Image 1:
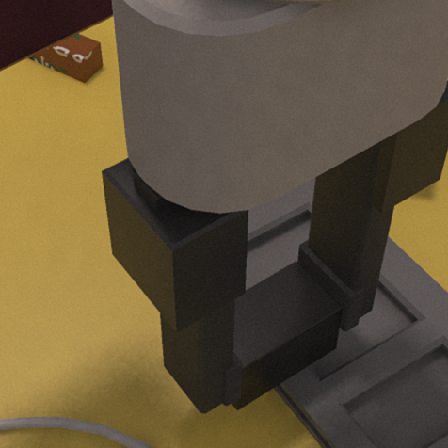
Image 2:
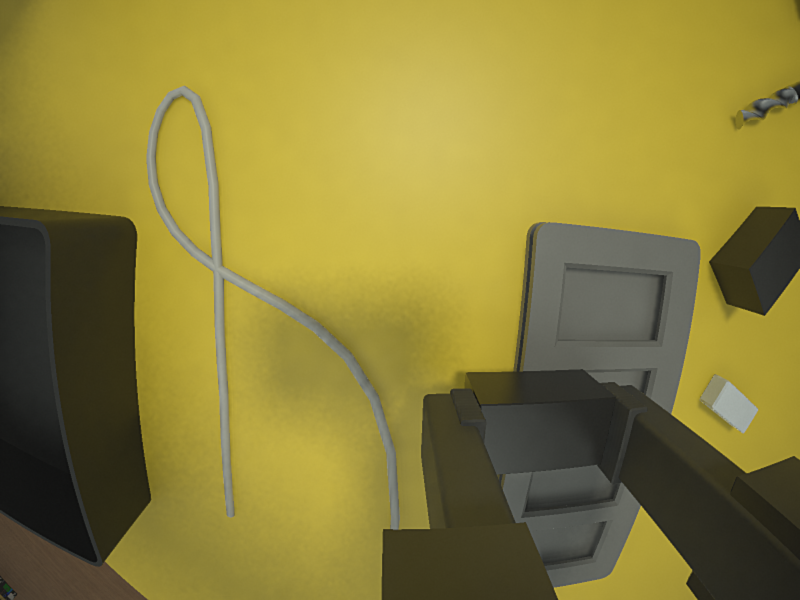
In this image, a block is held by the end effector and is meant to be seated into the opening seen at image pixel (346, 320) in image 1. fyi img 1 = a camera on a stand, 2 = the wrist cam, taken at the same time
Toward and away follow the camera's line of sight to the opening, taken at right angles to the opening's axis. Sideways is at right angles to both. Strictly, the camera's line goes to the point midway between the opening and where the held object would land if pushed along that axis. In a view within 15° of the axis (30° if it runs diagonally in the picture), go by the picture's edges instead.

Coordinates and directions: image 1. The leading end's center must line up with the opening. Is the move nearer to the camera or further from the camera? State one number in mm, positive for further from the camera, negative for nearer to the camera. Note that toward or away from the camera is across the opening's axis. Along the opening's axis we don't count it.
22
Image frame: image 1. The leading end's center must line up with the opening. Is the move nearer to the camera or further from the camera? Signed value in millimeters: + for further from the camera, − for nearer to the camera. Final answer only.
22
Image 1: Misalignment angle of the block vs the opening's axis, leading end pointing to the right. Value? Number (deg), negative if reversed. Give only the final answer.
0.4
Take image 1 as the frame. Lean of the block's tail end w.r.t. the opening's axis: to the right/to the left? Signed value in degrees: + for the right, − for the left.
-0.4
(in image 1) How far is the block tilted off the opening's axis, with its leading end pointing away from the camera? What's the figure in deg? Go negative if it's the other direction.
0.3
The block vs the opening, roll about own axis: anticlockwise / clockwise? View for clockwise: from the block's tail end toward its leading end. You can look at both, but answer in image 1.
anticlockwise
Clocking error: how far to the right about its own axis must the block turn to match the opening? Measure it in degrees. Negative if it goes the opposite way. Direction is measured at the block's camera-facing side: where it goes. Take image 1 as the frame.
-1.6
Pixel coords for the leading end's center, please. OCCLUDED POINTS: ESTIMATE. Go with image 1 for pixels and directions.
(265, 354)
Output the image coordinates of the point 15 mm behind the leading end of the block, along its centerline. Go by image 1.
(267, 331)
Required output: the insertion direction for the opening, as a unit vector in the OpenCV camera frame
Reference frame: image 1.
[0.09, 0.67, 0.74]
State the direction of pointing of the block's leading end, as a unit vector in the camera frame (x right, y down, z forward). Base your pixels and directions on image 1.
[0.10, 0.67, 0.74]
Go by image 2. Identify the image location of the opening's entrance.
(601, 405)
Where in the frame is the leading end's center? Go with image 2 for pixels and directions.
(522, 402)
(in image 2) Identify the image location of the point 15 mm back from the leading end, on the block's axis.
(535, 421)
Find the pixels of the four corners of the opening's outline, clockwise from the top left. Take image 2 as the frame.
(554, 374), (653, 372), (639, 430), (543, 438)
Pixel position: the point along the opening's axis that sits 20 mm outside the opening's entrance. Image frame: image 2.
(626, 428)
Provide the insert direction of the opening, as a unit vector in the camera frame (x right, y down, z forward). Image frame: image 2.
[-0.02, -0.19, 0.98]
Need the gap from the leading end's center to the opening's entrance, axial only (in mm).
2 mm
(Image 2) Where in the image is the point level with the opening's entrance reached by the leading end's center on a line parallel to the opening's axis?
(521, 400)
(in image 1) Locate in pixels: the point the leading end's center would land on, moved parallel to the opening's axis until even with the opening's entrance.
(265, 357)
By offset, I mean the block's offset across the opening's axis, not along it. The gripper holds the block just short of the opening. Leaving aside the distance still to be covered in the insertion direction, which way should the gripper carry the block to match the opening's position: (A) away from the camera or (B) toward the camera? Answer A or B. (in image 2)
A
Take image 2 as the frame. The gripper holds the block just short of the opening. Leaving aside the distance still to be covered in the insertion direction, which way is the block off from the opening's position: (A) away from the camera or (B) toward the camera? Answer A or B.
B
